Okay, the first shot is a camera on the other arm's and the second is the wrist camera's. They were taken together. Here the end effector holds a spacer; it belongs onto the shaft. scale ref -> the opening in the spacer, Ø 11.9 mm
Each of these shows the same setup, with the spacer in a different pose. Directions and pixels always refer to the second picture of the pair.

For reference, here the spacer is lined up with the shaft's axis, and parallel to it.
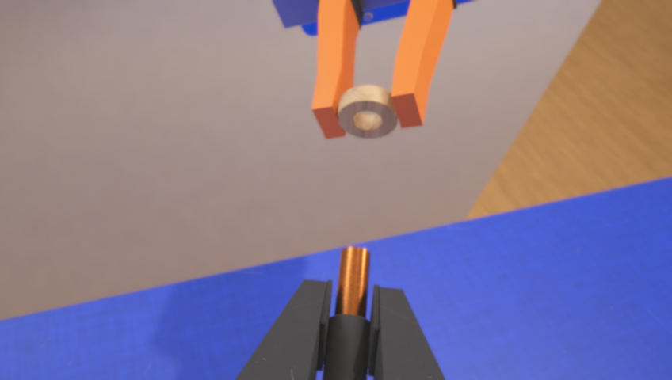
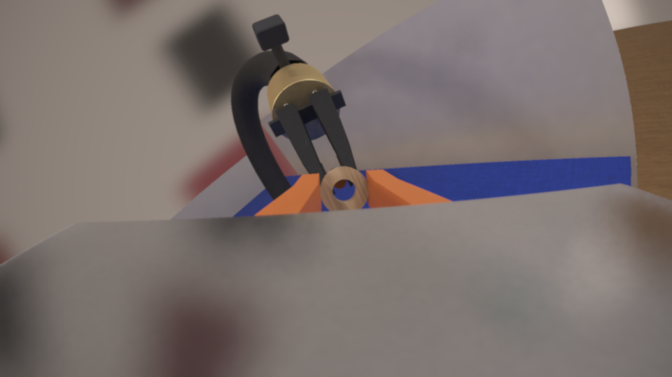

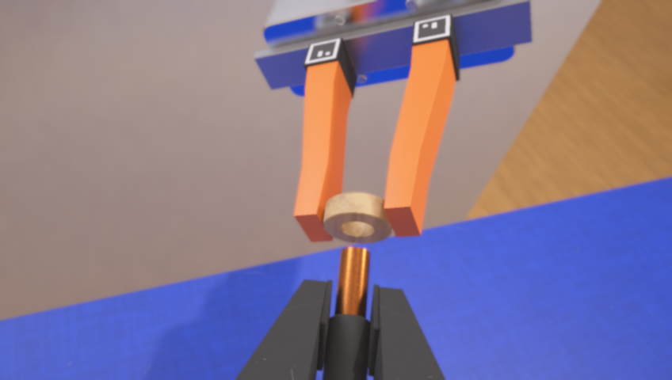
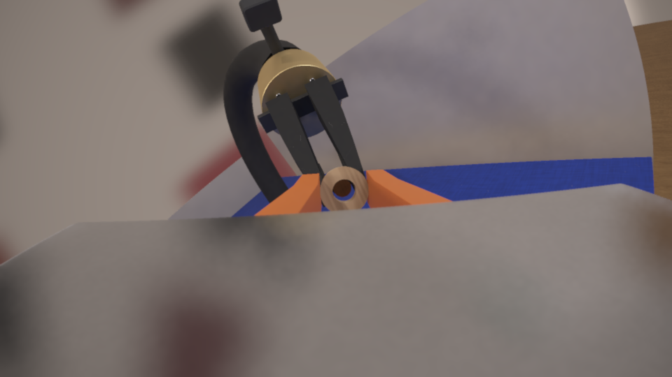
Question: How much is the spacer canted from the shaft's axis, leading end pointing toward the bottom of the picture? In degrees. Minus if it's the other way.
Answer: 0
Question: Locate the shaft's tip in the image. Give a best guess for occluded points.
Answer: (342, 188)

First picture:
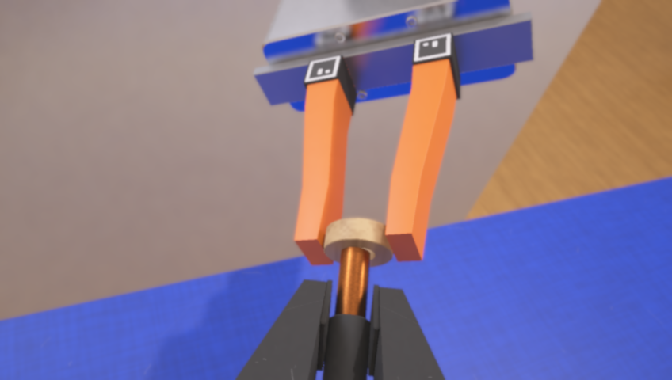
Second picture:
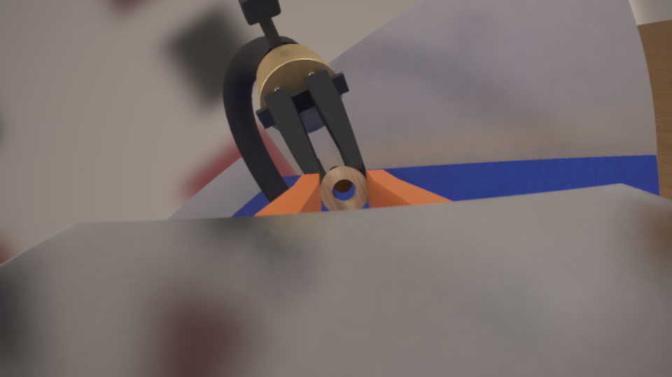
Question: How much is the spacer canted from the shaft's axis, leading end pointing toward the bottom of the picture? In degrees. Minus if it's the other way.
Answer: 0
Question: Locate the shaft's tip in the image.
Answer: (342, 183)
